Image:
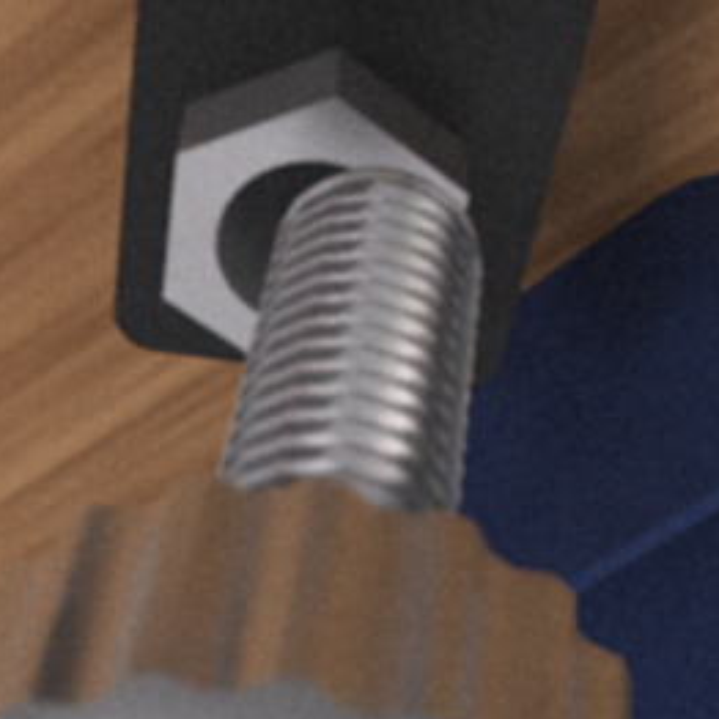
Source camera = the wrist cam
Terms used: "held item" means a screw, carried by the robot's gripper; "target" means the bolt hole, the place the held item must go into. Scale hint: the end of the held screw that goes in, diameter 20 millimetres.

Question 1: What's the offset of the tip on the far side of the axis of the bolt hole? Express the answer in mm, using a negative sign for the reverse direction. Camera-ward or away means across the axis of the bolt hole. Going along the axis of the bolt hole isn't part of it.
-10.0
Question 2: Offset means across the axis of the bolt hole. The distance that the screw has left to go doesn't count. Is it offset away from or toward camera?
Toward
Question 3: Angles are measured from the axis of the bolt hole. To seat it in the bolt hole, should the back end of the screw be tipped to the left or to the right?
right
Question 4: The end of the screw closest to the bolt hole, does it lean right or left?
It leans right.
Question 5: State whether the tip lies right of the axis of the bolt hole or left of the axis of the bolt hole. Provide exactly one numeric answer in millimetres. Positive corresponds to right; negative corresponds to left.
6.7
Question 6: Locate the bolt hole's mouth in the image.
x=311, y=247
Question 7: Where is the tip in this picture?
x=378, y=255
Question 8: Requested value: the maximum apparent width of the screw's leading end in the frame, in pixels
190
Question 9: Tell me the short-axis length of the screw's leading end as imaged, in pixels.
164
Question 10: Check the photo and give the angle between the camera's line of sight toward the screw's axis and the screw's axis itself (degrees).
32
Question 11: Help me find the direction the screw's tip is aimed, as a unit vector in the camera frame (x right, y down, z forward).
[0.14, -0.70, 0.70]
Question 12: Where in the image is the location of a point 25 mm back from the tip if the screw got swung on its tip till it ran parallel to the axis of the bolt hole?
x=376, y=416
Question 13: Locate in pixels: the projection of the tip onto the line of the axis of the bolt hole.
x=305, y=341
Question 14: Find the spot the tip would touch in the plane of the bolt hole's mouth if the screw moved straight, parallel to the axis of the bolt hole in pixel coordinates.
x=379, y=164
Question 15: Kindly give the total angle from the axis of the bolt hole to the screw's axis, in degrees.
5
